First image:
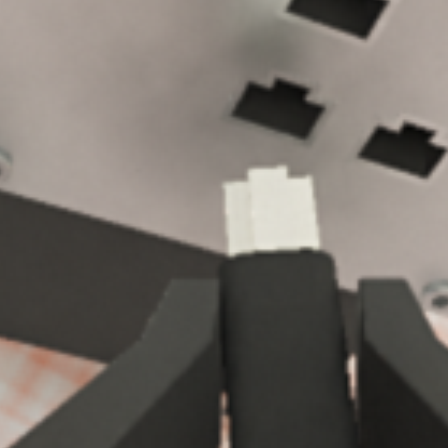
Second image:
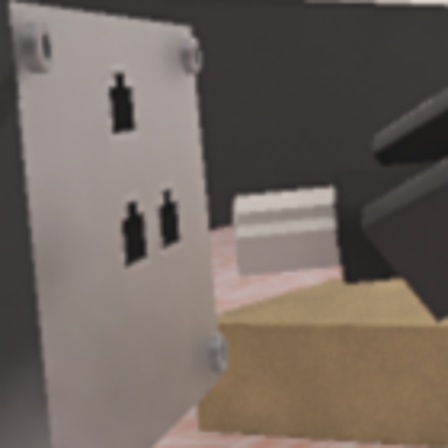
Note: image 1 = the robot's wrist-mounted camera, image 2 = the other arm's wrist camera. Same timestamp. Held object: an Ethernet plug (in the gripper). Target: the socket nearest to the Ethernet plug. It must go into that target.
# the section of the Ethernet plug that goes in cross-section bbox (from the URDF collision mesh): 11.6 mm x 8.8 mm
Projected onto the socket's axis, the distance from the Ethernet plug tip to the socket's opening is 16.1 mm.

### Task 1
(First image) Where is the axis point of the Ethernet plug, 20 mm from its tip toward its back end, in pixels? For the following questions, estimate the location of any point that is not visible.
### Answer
(279, 313)
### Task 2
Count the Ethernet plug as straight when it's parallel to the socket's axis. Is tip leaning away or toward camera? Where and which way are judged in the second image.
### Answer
toward
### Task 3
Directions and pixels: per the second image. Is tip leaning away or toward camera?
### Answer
toward
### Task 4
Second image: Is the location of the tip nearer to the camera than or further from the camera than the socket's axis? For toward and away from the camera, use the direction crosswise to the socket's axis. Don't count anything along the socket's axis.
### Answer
nearer
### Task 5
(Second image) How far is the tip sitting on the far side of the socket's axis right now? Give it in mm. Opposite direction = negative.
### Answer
-1
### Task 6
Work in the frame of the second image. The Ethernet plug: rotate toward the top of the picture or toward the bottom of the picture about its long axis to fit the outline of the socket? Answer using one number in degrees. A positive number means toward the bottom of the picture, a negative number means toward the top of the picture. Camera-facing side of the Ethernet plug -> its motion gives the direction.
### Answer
-24
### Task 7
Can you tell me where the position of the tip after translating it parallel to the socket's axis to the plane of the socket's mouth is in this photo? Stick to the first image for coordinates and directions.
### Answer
(268, 114)
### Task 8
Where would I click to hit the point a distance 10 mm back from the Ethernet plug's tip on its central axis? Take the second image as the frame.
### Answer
(305, 230)
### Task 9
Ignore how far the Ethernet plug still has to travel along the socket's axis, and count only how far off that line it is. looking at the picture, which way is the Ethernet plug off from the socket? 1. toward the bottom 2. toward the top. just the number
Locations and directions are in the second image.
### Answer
1
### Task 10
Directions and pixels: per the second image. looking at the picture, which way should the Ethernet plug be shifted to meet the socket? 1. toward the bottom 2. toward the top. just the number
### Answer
2
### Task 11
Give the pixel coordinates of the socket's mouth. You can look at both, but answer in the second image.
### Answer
(134, 239)
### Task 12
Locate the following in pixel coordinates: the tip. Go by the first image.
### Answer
(267, 195)
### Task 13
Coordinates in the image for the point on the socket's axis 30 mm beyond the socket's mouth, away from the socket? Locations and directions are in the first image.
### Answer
(276, 270)
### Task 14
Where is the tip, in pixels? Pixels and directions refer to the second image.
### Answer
(238, 237)
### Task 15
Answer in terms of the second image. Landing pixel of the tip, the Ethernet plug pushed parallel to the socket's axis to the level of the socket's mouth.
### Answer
(133, 246)
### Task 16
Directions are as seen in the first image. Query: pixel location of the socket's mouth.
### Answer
(278, 111)
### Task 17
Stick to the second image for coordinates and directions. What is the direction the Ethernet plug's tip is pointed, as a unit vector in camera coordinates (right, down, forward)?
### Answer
[-0.99, 0.10, -0.03]
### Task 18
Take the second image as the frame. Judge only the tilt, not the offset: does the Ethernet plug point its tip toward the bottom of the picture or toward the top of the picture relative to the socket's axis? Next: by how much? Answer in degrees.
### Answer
1° down
